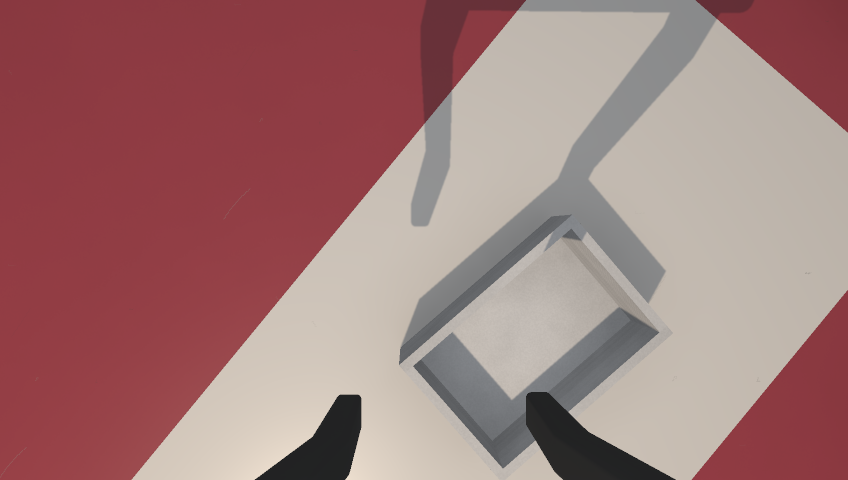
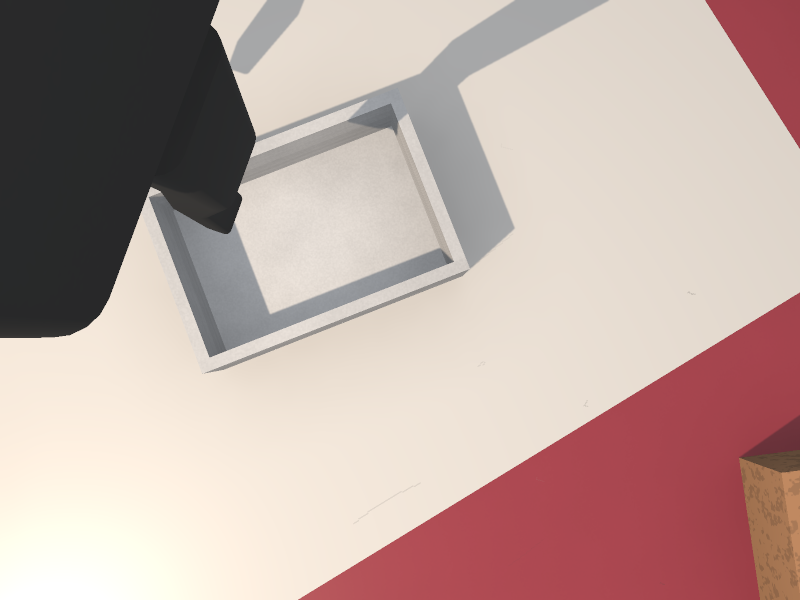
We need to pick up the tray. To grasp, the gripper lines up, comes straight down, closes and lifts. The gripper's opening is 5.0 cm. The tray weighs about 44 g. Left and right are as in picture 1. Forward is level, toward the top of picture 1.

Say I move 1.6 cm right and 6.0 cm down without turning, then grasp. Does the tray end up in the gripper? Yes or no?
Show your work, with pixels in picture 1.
Open fingertips: (413, 357) and (529, 356)
Their height above the table: 1.6 cm
Way in: a finger hits the tray at (412, 378).
Answer: No

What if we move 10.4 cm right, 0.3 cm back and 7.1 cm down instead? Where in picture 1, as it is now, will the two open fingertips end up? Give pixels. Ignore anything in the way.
(606, 356) and (714, 355)

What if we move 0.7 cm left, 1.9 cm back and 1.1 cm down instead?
(344, 457) and (497, 455)
